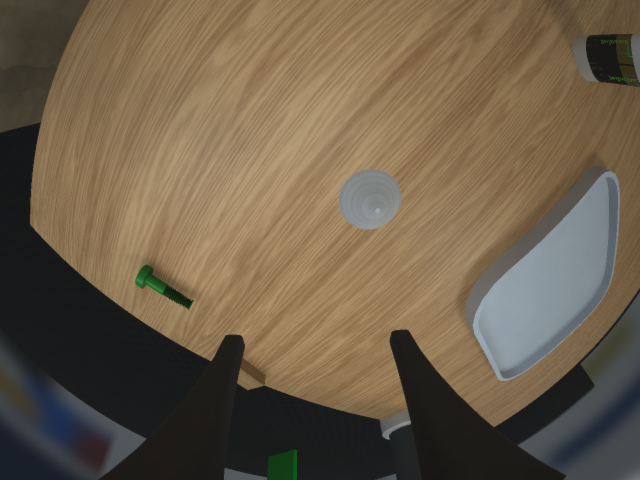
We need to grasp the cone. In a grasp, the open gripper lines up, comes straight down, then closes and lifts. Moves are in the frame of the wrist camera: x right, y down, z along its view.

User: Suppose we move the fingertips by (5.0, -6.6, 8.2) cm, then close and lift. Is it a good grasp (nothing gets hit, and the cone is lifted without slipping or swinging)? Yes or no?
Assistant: No
